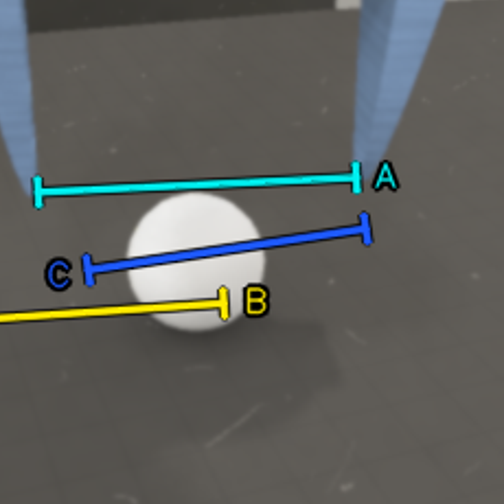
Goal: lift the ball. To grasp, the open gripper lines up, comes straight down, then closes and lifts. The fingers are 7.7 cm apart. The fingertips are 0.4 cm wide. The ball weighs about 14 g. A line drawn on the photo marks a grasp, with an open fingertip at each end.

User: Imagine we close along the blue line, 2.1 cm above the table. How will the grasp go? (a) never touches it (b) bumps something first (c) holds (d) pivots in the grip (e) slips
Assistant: c
